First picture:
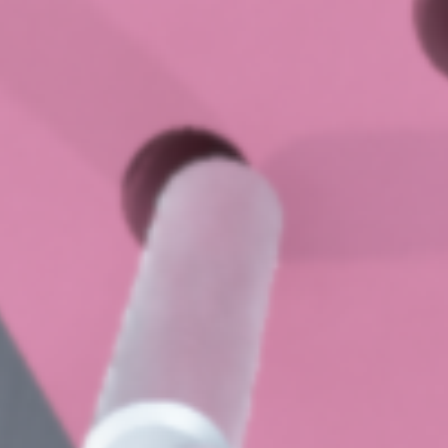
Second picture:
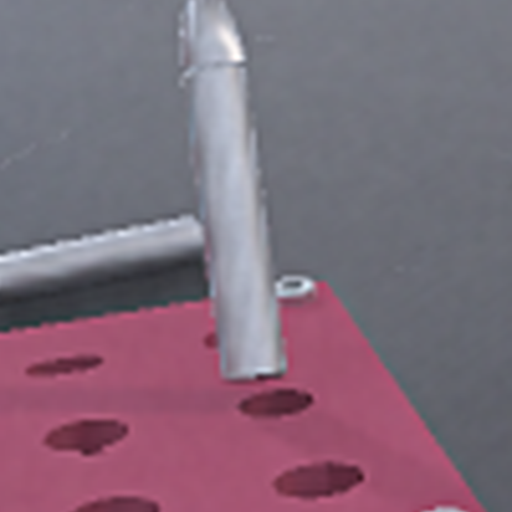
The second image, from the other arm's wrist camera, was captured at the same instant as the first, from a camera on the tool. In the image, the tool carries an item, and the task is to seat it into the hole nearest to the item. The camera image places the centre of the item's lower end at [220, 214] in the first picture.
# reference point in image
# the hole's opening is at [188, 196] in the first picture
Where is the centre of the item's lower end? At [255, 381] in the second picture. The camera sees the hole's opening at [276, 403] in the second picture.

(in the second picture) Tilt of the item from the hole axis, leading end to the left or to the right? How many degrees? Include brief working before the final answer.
Leading end at [255, 381]
30 mm back along its center line: [220, 122]
If it were straight, that would be at [226, 128]
The difference has a component of 5.9 px to the left
At about 8.81 px/mm, that's 5.9 / 8.81 = 0.7 mm
Its back end leans asin(0.7 / 30) = 1° that way, so its leading end points to the right
So: 1° right
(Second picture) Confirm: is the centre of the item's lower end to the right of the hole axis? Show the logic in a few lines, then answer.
Leading end at [255, 381], hole at [276, 403]
Gap along the axis ≈ 2.3 mm
Pushed straight in, it lands at [258, 399]
Its miss has a component of 17.5 px to the left
Scale that way ≈ 8.69 px/mm
Offset = 17.5 / 8.69 = 2.0 mm
So: no
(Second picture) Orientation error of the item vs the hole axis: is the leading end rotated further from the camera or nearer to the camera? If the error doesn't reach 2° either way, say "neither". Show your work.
If it were straight, the item would be seen about 70° from end-on
It's seen about 89° from end-on
Its back end leans 89 - 70 = 19° further from the camera, so its leading end points nearer to the camera
So: nearer
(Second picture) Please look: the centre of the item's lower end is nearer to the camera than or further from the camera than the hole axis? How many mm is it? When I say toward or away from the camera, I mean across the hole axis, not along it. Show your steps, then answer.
The second picture: leading end at [255, 381], hole at [276, 403]
The first picture: leading end at [220, 214], hole at [188, 196]
Let g be the gap along the axis, d the offset away from the second picture's camera, and s the offset to the right in the second picture
s ≈ -2.0 mm
In the second picture it looks 2.8 mm out along the axis: 0.94 g + 0.35 d = 2.8
In the first picture it looks 1.5 mm across the axis (down is positive): 0.99 d + 0.16 s = 1.5
Solving: g = 2.3 mm, d = 1.8 mm
So: 1.8 mm further
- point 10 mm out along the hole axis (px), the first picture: [145, 207]
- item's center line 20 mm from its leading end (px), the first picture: [189, 344]
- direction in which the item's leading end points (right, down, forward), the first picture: [0.00, -0.26, 0.97]
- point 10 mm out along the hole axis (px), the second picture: [266, 320]
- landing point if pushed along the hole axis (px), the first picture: [229, 211]
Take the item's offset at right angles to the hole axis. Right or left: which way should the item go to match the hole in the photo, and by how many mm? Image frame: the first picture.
Left, 2.6 mm
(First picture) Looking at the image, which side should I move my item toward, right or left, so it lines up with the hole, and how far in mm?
Left, 2.6 mm
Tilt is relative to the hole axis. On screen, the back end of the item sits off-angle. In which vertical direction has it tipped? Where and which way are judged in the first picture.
Down
